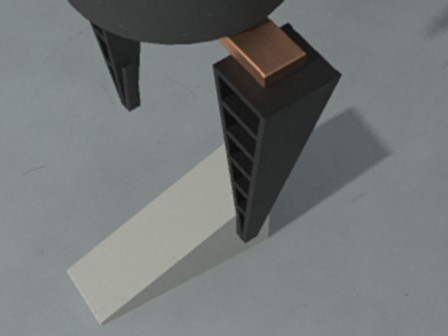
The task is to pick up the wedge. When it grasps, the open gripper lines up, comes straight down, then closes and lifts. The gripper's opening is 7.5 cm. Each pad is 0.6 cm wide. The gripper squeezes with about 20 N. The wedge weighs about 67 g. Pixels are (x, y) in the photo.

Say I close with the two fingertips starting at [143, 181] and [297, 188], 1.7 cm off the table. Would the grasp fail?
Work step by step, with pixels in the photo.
Way in: clear.
The fingers overlap it by 2.6 cm from their tips.
They meet a corner or a slope.
That's too steep for friction to hold.
Answer: Yes.
